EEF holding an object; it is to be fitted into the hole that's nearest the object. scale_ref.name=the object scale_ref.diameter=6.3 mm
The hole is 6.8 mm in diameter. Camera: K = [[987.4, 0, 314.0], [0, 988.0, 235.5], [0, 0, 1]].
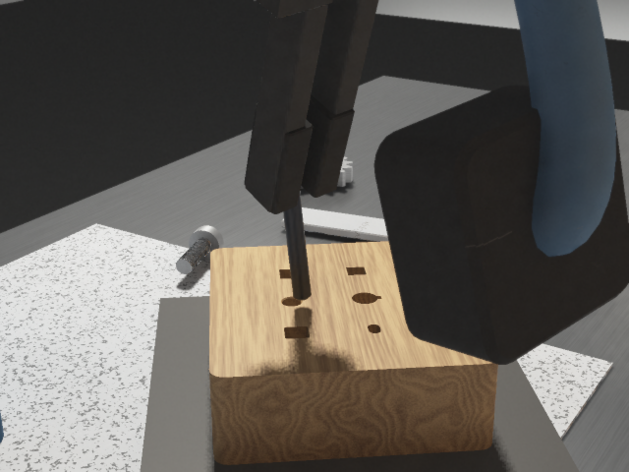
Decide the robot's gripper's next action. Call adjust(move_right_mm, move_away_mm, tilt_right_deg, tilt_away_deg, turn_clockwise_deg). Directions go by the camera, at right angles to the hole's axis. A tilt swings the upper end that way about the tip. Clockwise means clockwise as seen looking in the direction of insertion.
adjust(-3.8, 3.7, 5, 1, 0)
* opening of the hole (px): (291, 301)
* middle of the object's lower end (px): (302, 297)
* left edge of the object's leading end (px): (296, 298)
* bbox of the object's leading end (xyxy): [296, 294, 308, 300]
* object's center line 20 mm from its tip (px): (296, 244)
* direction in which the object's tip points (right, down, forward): [0.10, 0.91, 0.40]
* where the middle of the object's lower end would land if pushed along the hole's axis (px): (302, 306)
